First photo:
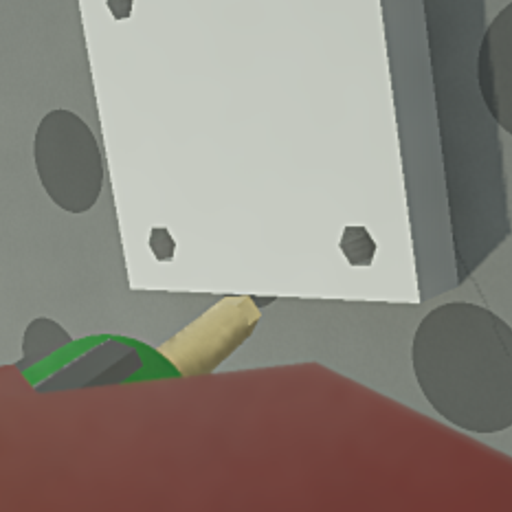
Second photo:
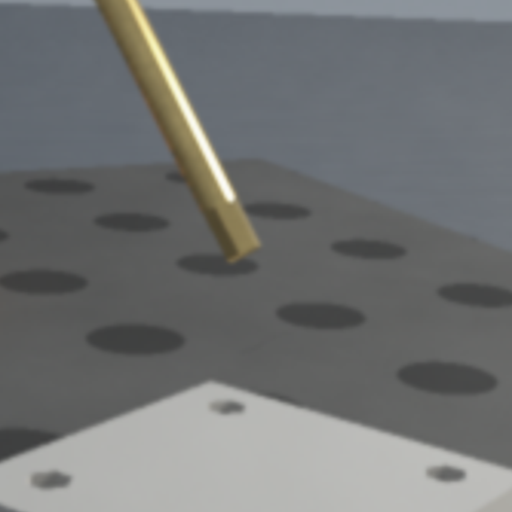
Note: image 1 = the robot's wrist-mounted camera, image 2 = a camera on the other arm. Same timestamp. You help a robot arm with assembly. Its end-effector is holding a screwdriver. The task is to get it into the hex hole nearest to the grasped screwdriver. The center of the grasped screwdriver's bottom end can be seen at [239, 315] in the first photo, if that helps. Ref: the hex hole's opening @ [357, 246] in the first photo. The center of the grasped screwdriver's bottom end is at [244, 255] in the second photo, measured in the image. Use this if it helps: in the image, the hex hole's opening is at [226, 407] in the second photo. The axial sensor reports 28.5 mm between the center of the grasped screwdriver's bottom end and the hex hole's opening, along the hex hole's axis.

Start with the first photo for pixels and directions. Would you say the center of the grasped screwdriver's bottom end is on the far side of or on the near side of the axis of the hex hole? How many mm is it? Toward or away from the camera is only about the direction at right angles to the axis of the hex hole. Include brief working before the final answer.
The first photo: tip at [239, 315], hex hole at [357, 246]
The second photo: tip at [244, 255], hex hole at [226, 407]
Let g be the gap along the axis, d the offset away from the first photo's camera, and s the offset downward in the first photo
s ≈ 3.5 mm
In the first photo it looks 20.0 mm out along the axis: 0.68 g + 0.74 d - 0.01 s = 20.0
In the second photo it looks 27.8 mm out along the axis: 0.94 g - 0.11 d + 0.33 s = 27.8
Solving: g = 28.5 mm, d = 0.9 mm
Answer: 0.9 mm to the far side

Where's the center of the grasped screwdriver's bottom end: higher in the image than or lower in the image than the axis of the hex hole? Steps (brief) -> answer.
Tip at [239, 315], hex hole at [357, 246]
Gap along the axis ≈ 28.5 mm
Pushed straight in, it lands at [361, 267]
Its miss has a component of 21.0 px toward the bottom of the picture
Scale that way ≈ 6.07 px/mm
Offset = 21.0 / 6.07 = 3.5 mm
Answer: Lower

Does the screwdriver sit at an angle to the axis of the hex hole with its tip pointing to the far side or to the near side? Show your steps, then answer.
If it were straight, the screwdriver would be seen about 48° from end-on
It's seen about 15° from end-on
Its rear end leans 48 - 15 = 33° to the near side, so its tip points to the far side
Answer: Far side
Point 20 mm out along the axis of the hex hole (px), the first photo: [273, 278]
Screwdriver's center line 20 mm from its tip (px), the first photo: [210, 339]
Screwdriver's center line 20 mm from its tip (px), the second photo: [194, 156]
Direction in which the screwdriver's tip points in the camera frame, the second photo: [0.44, 0.89, 0.09]
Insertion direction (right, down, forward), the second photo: [-0.08, 0.94, 0.32]
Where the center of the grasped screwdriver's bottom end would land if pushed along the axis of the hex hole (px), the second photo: [237, 402]
